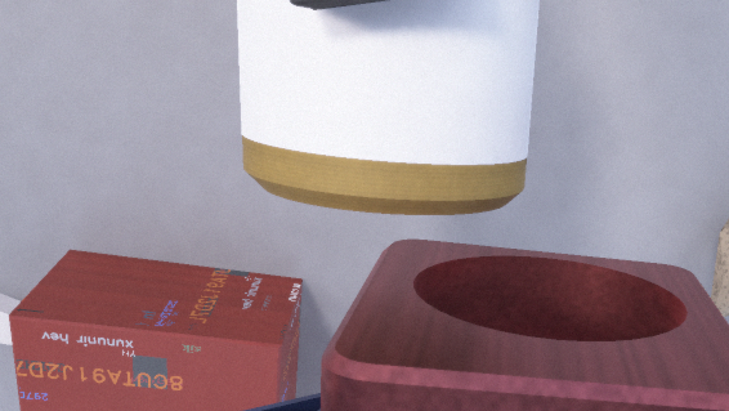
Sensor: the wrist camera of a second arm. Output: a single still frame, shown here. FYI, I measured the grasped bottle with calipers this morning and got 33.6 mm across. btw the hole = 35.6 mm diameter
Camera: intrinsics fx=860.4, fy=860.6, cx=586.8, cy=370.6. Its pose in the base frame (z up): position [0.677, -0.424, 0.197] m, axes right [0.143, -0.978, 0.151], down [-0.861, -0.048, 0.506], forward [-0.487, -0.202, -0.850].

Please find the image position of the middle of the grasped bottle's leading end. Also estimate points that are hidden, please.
(388, 191)

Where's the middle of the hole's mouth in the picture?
(552, 293)

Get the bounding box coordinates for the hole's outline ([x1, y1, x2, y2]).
[413, 255, 686, 341]

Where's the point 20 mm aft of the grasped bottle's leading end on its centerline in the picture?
(392, 18)

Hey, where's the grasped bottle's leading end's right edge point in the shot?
(507, 201)

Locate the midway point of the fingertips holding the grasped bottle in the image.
(416, 6)

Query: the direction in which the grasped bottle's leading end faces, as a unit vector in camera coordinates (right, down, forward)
[-0.10, 0.93, 0.34]

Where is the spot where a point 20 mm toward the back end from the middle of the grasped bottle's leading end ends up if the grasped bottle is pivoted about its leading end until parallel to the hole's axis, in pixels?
(394, 18)

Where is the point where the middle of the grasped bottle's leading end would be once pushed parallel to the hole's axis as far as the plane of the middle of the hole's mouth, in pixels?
(385, 274)

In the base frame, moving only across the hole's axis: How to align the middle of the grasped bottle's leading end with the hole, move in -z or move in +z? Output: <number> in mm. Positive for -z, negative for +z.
-3.3

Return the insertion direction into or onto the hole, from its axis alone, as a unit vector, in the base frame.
[-0.99, 0.00, 0.14]

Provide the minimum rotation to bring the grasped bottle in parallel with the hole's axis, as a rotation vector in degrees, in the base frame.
[0, -2, -1]

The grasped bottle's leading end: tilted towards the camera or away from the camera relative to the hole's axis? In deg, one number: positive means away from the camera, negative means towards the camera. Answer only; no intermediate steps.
-2

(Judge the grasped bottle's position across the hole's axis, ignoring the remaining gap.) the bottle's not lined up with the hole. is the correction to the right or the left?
to the right

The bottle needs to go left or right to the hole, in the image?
Right

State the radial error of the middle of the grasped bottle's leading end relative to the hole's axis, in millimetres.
21.6 mm
